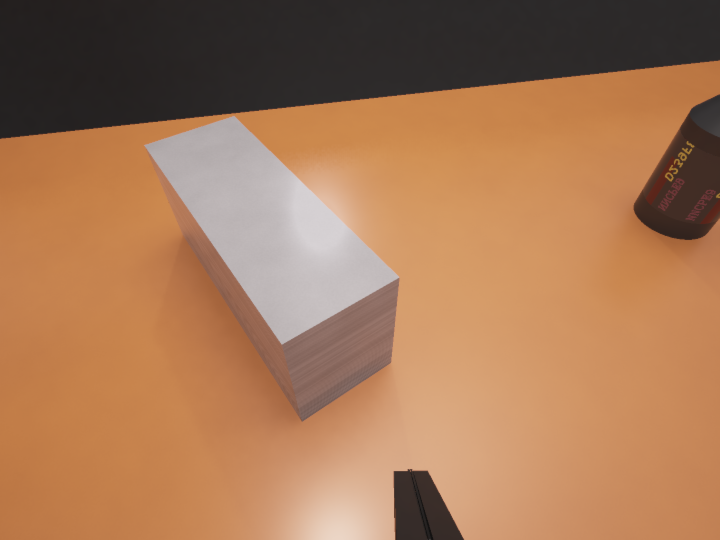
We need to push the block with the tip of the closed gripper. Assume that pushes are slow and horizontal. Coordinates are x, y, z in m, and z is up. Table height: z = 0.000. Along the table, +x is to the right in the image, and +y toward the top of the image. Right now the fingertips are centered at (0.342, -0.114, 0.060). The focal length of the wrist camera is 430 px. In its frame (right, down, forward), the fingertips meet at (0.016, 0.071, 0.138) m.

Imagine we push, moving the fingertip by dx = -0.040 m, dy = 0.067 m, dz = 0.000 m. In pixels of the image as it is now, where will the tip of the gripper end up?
(304, 319)

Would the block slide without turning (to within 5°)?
Yes

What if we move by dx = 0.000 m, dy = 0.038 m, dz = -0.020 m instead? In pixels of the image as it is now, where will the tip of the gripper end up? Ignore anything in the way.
(399, 405)

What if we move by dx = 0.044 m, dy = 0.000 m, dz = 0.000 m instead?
(547, 493)

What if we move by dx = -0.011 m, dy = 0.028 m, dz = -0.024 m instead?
(373, 434)
